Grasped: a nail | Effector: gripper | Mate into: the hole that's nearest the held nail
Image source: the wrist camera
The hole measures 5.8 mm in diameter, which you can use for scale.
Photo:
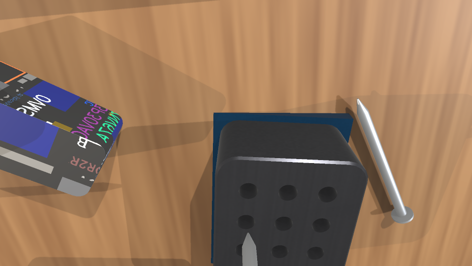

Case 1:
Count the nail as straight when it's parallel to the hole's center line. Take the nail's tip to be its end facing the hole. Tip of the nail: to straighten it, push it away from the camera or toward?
Toward
